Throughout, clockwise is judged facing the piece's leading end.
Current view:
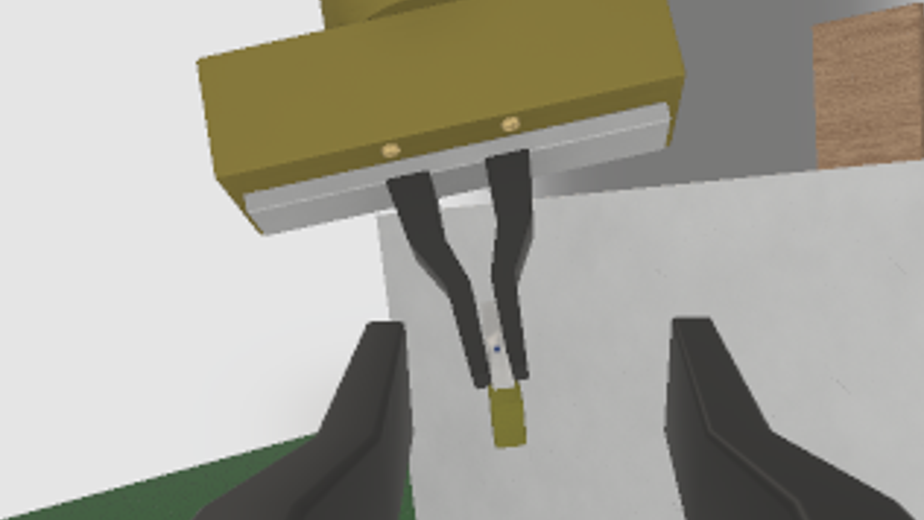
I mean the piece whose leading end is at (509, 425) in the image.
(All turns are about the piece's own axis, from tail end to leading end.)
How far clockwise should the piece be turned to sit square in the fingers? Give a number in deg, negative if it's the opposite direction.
-5.9
